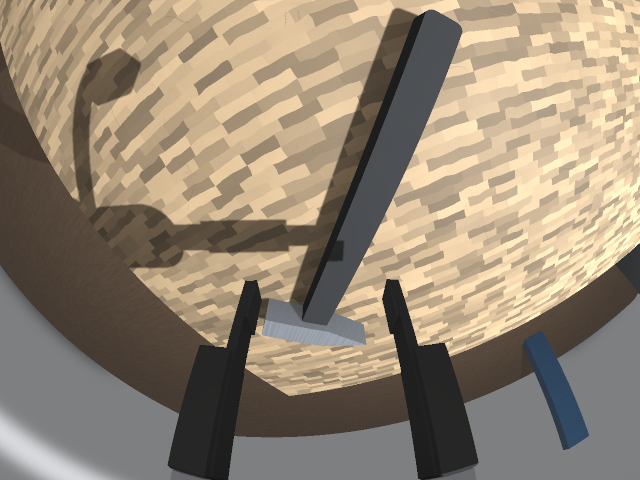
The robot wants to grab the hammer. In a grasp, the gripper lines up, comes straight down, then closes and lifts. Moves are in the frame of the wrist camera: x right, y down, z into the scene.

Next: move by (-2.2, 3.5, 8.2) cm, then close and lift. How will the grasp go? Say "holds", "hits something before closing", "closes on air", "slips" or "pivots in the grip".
holds
